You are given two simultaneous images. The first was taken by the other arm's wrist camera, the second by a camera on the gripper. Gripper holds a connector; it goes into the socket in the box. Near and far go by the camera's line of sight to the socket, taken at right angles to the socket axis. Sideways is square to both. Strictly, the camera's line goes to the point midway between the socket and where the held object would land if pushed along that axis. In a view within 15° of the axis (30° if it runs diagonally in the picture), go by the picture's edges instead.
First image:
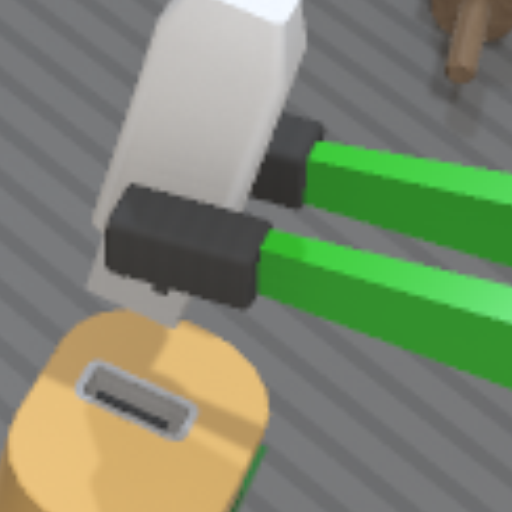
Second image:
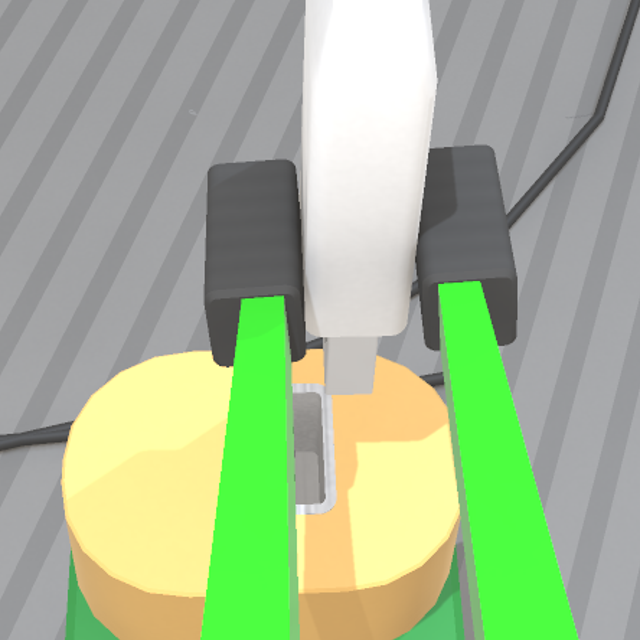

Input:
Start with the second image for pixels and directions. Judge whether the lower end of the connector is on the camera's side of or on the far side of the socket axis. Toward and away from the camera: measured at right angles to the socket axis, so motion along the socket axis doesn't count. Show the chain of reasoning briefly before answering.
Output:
The second image: lower end at x=346, y=343, socket at x=296, y=447
The first image: lower end at x=136, y=299, socket at x=136, y=400
Let g be the gap along the axis, d the offset away from the second image's camera, and s the offset to the right in the second image
s ≈ 4.2 mm
In the second image it looks 10.1 mm out along the axis: 0.5 g + 0.86 d - 0.02 s = 10.1
In the first image it looks 11.5 mm out along the axis: 0.69 g + 0.15 d + 0.71 s = 11.5
Solving: g = 11.2 mm, d = 5.3 mm
=> far side
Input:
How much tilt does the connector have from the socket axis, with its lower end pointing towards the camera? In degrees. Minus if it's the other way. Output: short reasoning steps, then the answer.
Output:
If it were straight, the connector would be seen about 34° from end-on
It's seen about 34° from end-on
Its tail end leans 34 - 34 = 0°
=> 0
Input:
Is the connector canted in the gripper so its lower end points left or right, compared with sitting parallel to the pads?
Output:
left
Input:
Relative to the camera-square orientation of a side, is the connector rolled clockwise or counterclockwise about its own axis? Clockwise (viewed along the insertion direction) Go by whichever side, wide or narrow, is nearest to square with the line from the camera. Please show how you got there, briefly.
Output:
Across its lower end, its midline runs from x=322, y=343 to x=369, y=342
Square to the camera, that would run from x=322, y=341 to x=369, y=344
So it's rolled about 6° counterclockwise
=> counterclockwise
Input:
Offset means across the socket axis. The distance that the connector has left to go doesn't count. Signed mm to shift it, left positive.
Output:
4.2 mm
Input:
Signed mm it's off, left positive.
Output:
-4.2 mm
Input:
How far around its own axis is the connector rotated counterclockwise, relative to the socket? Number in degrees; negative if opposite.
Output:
0
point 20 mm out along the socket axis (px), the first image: x=177, y=291
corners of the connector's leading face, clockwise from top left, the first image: x=98, y=268, x=187, y=309, x=174, y=332, x=84, y=290
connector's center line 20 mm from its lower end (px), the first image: x=177, y=184
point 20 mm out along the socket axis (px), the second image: x=301, y=335
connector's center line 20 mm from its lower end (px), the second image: x=355, y=215
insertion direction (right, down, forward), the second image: [-0.08, 0.61, 0.79]
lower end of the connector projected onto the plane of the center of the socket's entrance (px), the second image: x=341, y=404
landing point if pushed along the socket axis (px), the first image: x=114, y=360
